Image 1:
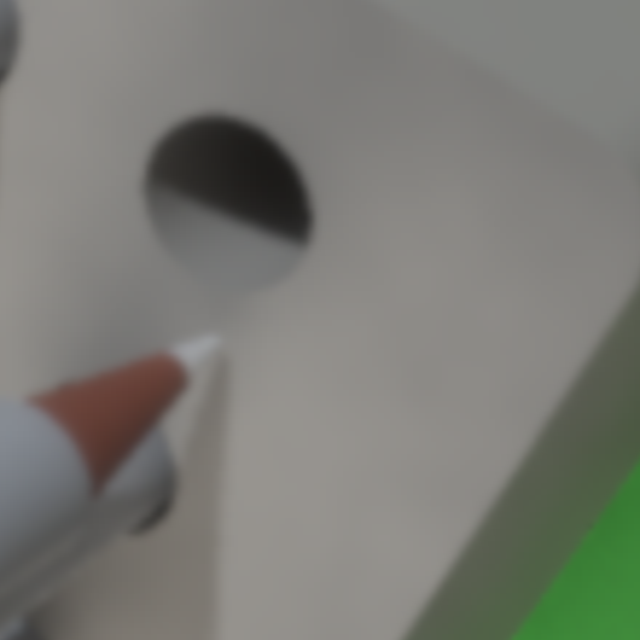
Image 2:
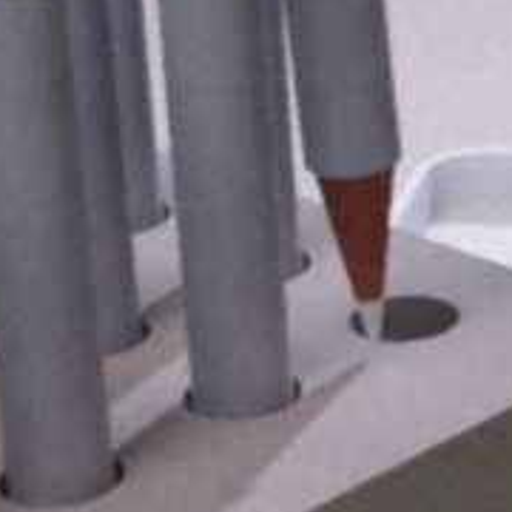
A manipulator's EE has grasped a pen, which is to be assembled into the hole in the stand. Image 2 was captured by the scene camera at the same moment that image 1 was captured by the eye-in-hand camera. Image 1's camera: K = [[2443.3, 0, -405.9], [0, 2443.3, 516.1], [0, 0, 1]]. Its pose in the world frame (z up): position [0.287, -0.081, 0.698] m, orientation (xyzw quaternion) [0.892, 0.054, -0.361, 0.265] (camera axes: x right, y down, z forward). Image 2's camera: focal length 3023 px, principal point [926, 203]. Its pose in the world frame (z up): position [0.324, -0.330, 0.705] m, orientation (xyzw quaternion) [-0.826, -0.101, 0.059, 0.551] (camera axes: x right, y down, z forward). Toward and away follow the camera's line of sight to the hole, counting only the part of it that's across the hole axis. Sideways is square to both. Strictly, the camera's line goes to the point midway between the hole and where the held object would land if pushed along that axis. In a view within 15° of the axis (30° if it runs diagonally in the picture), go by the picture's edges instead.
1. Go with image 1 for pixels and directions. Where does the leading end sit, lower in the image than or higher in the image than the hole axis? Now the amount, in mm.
lower, 4.9 mm

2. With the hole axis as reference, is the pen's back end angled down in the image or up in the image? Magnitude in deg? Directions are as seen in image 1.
up, 2°

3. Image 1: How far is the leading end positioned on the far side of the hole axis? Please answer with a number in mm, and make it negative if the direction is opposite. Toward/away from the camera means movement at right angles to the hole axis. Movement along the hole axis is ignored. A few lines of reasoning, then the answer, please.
Image 1: leading end at [215, 342], hole at [226, 204]
Image 2: leading end at [374, 340], hole at [404, 318]
Let g be the gap along the axis, d the offset away from image 1's camera, and s the offset downward in image 1
s ≈ 4.9 mm
In image 1 it looks 4.0 mm out along the axis: 0.61 g + 0.8 d - 0.03 s = 4.0
In image 2 it looks -1.6 mm out along the axis: 0.91 g - 0.15 d - 0.39 s = -1.6
Solving: g = 1.1 mm, d = 4.4 mm
Final answer: 4.4
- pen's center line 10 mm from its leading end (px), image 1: [89, 428]
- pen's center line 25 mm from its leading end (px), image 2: [338, 33]
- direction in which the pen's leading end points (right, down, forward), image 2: [0.03, 0.92, 0.38]
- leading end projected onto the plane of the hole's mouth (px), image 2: [375, 353]
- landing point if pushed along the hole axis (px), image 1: [227, 333]

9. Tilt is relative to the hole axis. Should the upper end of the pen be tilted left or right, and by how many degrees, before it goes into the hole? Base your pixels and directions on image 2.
Right, 3 degrees
